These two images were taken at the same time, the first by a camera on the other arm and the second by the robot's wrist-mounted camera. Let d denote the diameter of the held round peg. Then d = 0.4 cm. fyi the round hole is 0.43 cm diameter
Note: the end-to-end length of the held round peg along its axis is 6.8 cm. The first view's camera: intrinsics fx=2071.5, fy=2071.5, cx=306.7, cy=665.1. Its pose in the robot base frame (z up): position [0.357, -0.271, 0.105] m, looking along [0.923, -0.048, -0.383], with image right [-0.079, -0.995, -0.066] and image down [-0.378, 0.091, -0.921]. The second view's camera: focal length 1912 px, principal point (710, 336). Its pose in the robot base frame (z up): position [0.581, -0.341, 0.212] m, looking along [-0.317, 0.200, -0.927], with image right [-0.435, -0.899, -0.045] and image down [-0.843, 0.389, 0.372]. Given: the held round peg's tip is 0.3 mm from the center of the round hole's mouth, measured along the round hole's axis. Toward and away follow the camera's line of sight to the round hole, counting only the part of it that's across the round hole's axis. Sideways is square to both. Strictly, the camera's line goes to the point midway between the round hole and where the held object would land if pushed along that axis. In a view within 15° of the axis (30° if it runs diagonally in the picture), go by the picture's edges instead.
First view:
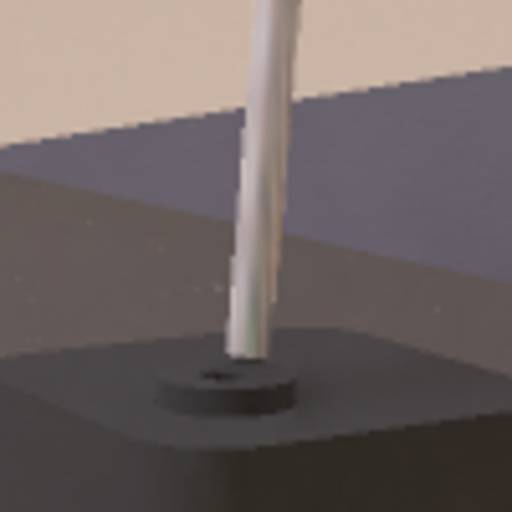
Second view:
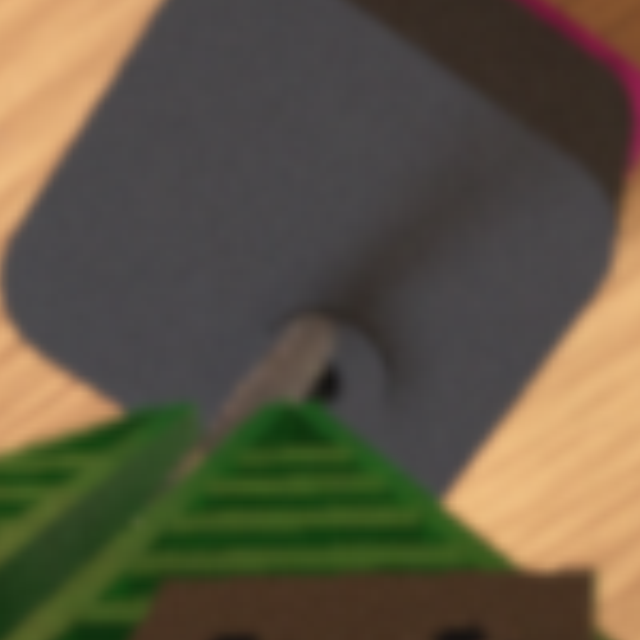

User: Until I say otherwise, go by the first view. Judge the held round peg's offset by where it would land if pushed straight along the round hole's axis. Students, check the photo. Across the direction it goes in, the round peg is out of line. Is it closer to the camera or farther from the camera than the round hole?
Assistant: Farther
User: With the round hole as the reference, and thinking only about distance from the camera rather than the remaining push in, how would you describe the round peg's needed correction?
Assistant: Closer to the camera
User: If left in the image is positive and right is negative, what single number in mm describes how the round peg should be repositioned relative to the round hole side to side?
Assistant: +1.9 mm
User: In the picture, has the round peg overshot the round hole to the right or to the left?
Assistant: It has overshot to the right.
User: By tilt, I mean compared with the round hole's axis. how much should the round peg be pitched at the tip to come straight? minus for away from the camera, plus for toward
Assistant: -5°
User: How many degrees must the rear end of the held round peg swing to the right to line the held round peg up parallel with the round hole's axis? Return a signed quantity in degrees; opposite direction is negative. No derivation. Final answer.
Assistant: -5
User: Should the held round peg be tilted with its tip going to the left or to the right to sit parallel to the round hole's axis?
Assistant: Right
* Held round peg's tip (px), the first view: (247, 362)
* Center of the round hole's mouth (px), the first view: (226, 374)
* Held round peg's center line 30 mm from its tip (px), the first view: (276, 20)
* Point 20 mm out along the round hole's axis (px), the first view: (225, 145)
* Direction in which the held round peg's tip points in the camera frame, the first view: [-0.09, 0.96, 0.26]
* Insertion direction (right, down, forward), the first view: [-0.01, 0.94, 0.34]
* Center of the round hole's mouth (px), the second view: (317, 383)
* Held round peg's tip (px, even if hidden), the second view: (315, 334)
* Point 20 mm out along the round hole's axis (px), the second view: (269, 467)
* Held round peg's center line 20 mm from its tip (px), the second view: (276, 386)
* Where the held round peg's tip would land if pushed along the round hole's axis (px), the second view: (315, 333)
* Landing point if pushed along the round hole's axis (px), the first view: (247, 365)
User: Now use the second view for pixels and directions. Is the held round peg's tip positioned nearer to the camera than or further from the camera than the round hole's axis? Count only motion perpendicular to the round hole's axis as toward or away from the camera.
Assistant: Nearer
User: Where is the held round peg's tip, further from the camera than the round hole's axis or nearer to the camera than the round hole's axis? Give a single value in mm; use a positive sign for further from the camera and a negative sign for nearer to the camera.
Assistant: -4.0
